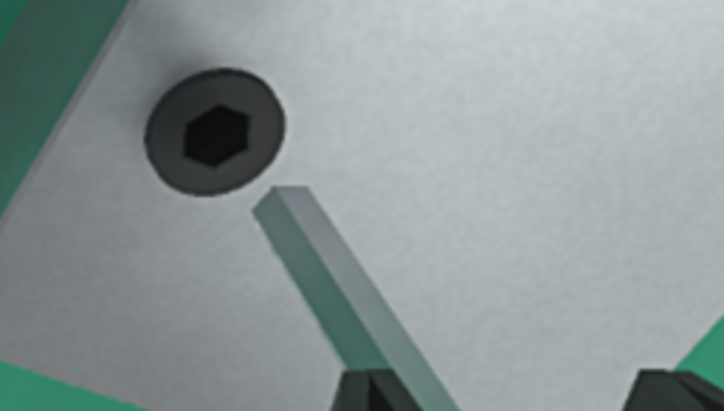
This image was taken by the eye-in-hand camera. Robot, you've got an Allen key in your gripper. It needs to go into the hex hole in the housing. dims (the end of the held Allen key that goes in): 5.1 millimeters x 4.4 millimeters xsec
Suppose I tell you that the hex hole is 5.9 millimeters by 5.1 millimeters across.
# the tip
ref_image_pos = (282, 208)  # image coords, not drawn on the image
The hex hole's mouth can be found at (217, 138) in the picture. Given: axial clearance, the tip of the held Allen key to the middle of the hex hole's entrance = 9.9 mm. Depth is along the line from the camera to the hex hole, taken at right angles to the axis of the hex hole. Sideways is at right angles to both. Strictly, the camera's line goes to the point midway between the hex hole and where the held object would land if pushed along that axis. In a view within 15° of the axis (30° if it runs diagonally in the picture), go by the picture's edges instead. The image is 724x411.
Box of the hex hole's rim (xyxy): [185, 107, 250, 168]
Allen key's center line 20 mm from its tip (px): (377, 356)
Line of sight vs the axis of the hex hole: 33°
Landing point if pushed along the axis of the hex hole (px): (244, 148)
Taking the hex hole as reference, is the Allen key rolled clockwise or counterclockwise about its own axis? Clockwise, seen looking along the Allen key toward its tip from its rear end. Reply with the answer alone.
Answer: Counterclockwise
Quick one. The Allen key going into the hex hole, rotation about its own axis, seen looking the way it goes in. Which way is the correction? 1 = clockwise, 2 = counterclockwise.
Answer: 1
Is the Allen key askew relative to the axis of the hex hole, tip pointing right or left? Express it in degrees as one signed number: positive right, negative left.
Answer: 0
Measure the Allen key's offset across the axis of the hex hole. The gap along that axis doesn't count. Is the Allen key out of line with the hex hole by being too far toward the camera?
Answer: No
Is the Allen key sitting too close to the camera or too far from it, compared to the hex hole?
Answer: Too far
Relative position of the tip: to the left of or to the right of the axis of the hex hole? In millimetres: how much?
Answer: Right, 1.3 mm
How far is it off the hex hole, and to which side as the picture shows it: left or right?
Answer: 1.3 mm to the right
